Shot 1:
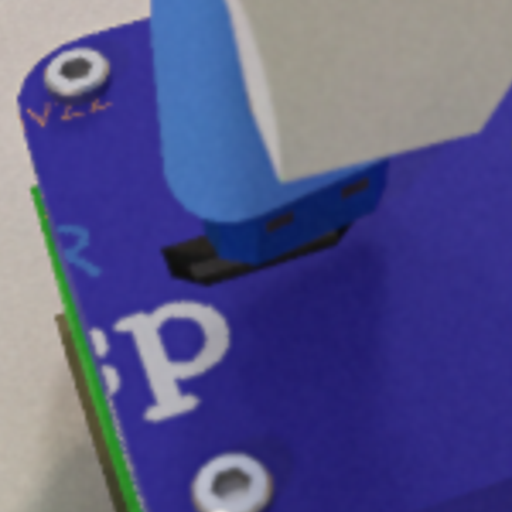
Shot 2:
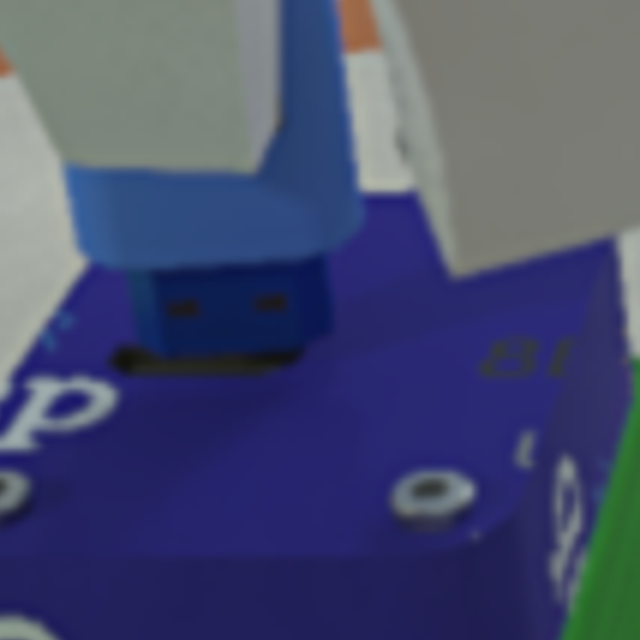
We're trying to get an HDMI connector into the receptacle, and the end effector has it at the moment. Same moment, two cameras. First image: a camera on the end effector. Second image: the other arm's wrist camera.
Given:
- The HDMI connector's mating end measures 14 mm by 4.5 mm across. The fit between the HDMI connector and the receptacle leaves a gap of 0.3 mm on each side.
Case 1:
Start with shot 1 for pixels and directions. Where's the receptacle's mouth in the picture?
(262, 242)
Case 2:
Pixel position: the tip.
(302, 218)
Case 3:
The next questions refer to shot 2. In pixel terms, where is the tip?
(236, 337)
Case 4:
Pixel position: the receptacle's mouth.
(203, 359)
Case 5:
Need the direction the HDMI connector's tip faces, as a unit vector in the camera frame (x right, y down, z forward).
[0.08, 0.87, 0.49]
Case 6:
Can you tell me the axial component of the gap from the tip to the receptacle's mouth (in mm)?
2
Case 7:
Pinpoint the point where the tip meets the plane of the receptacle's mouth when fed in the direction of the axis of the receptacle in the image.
(241, 365)
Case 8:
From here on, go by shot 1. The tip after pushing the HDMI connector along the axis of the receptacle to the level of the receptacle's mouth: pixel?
(305, 239)
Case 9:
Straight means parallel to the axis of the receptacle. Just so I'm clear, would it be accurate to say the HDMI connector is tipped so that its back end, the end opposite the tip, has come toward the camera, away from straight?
Yes
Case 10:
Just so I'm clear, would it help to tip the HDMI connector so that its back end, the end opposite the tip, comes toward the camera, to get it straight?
No
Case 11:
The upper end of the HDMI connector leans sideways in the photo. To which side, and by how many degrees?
Right, 4°
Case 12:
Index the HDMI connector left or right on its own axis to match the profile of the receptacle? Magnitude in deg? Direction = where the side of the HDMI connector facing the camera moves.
10° left
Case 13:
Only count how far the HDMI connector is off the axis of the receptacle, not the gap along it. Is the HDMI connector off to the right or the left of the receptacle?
It's off to the right.
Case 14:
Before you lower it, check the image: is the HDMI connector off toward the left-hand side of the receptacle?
No
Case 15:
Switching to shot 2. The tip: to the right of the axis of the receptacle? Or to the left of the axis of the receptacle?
right
